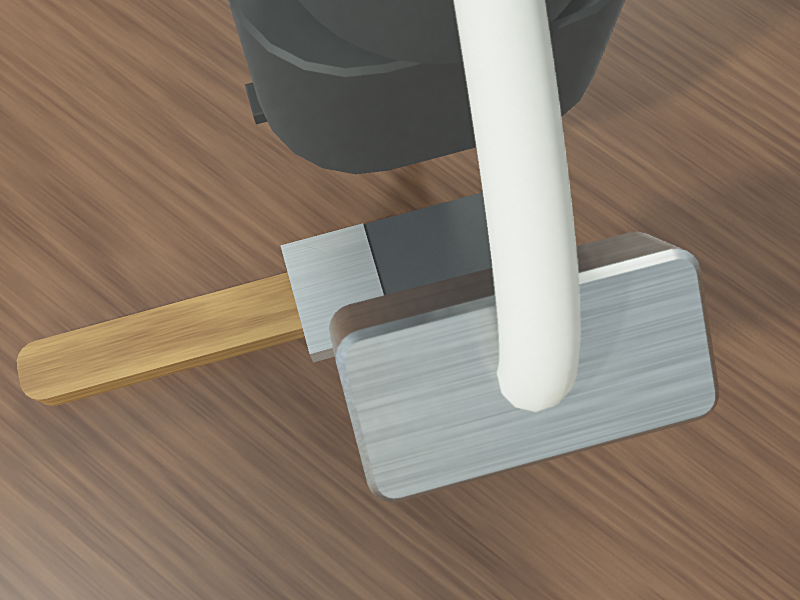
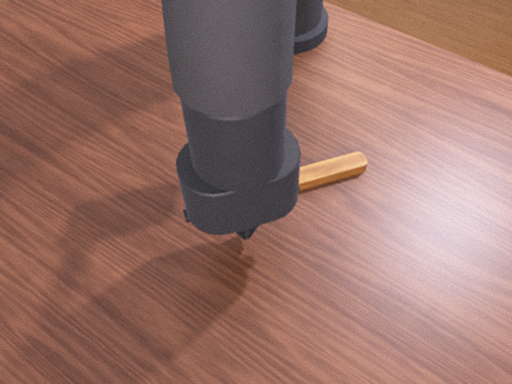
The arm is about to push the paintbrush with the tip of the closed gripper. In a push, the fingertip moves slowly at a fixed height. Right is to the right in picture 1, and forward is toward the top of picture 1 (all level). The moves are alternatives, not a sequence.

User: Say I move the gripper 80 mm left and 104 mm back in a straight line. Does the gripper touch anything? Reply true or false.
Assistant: true

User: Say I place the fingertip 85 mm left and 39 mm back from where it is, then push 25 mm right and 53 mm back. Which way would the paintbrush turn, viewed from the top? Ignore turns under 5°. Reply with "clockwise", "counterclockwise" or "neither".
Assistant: counterclockwise

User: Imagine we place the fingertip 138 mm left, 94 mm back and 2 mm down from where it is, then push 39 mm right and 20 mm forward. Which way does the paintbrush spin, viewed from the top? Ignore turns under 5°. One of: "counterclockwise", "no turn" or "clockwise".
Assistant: no turn

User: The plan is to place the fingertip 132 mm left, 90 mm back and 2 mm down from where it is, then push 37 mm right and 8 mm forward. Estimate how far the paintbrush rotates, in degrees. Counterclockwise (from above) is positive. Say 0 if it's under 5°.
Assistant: 0

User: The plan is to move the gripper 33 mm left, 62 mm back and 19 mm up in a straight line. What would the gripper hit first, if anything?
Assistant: Nothing

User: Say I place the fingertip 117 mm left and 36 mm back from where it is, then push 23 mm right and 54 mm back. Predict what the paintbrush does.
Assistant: It slides, and turns counterclockwise by about 20° (seen from above).

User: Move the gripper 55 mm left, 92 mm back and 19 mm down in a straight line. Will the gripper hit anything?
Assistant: Yes.

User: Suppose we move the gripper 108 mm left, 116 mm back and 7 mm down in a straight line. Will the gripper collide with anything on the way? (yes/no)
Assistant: yes

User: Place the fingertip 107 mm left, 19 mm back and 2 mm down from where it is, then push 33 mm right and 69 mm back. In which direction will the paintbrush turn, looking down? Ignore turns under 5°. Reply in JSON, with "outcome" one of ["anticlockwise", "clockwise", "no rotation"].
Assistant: {"outcome": "anticlockwise"}

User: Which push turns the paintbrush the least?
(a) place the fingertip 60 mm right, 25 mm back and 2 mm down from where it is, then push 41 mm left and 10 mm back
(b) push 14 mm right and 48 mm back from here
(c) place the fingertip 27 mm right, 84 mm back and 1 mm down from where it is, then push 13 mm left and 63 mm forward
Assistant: (a)

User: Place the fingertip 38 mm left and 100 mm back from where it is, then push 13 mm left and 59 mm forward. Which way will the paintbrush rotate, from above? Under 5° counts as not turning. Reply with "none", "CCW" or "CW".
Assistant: CW

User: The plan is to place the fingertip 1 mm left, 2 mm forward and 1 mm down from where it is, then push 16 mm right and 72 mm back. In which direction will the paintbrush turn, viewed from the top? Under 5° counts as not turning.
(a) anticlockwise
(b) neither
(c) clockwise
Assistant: c

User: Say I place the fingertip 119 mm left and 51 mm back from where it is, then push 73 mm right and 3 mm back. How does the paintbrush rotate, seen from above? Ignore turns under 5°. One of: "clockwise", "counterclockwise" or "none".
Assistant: counterclockwise
